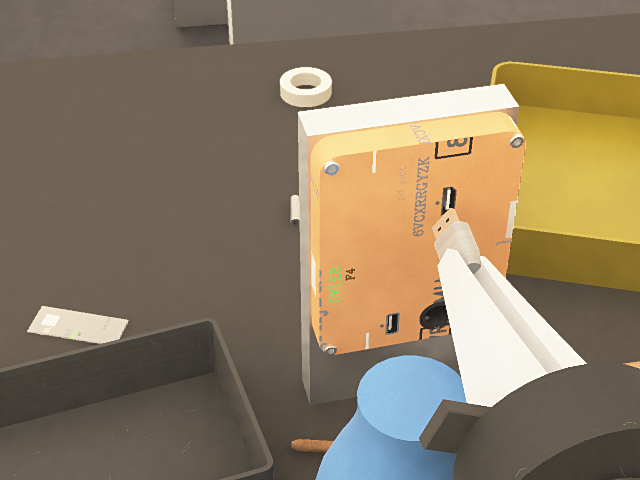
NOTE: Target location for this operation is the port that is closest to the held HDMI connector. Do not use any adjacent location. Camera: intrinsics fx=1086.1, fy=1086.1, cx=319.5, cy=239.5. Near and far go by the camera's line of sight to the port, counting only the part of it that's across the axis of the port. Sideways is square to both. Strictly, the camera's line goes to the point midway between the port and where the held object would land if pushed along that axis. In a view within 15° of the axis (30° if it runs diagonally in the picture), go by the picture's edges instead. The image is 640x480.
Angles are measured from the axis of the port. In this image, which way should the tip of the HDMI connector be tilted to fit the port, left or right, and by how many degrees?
Left, 5 degrees
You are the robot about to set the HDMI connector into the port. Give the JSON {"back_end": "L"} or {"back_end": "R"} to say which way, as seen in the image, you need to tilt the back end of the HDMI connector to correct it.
{"back_end": "R"}
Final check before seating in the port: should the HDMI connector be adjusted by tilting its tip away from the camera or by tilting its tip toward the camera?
It should be adjusted by tilting its tip 11° away from the camera.
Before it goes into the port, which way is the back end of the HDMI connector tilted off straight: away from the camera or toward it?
The back end is tilted 11° away from the camera.
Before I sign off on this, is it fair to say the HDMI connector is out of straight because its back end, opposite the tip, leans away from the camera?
Yes
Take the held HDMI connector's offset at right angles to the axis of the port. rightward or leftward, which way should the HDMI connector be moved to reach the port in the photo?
rightward
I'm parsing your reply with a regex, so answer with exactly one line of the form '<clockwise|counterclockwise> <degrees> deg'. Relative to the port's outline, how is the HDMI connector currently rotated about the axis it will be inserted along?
clockwise 29 deg
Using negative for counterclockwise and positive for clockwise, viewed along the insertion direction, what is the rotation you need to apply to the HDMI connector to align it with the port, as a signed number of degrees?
-29°
